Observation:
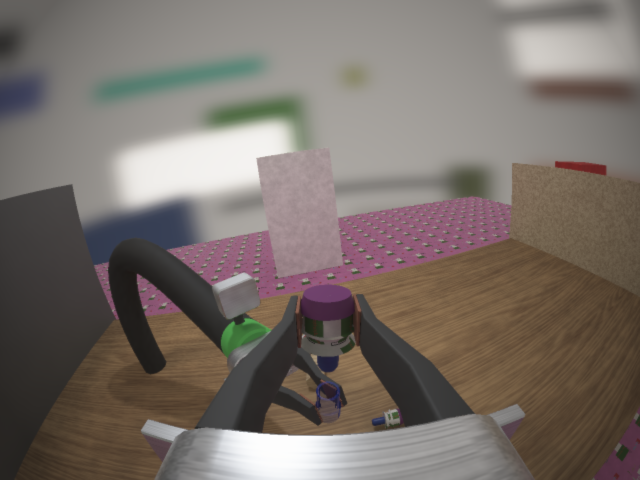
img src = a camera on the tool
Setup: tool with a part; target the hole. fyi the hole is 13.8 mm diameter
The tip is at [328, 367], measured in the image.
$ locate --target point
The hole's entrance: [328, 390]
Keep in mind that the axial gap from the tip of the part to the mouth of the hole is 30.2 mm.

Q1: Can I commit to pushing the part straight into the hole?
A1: No. Tilt the part's tail end 16° towards the camera, pivoting on its tip. Then slide it straight in.
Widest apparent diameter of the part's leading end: 16 px
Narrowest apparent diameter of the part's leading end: 10 px
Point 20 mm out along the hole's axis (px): [327, 376]
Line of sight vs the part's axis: 52°
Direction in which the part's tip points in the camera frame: [0.02, 0.98, 0.17]
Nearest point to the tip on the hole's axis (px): [327, 367]
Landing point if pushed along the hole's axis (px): [328, 390]
